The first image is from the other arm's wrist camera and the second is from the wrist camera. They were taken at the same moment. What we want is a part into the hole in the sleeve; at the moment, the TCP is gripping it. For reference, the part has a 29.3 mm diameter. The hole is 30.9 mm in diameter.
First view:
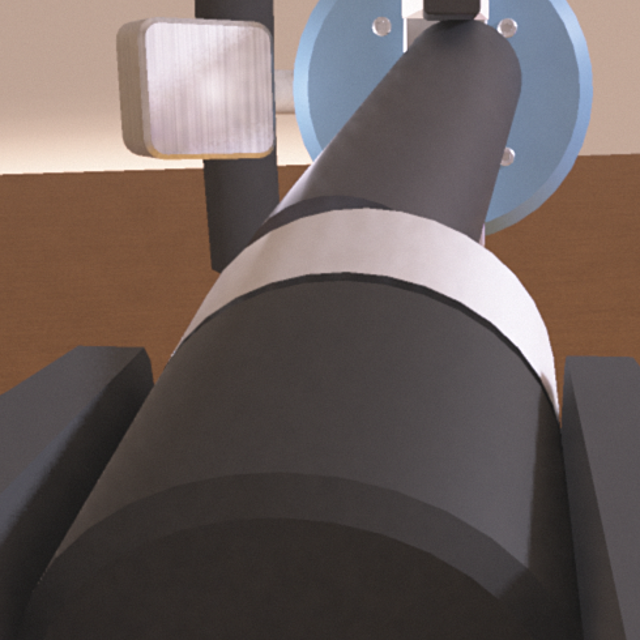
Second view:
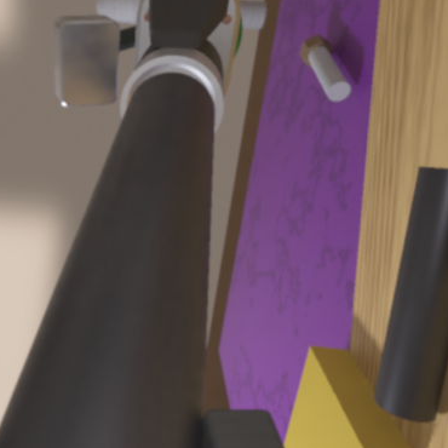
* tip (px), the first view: x=346, y=302
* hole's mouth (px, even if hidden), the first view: x=372, y=380
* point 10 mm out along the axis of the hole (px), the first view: x=381, y=340
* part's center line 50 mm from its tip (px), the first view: x=407, y=185
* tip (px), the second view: x=170, y=115
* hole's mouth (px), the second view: x=170, y=109
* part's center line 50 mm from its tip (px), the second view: x=152, y=198
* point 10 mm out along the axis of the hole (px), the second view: x=168, y=117
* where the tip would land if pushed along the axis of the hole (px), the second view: x=175, y=94
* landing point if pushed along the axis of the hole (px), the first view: x=320, y=391

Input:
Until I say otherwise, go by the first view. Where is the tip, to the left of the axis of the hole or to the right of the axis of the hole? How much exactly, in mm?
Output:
left, 5.3 mm

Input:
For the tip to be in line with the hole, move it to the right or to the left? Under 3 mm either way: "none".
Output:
right

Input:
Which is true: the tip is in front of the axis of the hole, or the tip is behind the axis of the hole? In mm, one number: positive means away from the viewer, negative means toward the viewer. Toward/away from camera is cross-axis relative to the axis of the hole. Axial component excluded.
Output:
3.0

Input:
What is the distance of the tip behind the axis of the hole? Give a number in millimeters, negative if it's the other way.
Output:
3.0

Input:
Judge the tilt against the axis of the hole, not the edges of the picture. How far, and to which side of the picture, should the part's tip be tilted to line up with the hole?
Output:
5° to the right

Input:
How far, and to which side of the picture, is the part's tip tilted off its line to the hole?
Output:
5° to the left
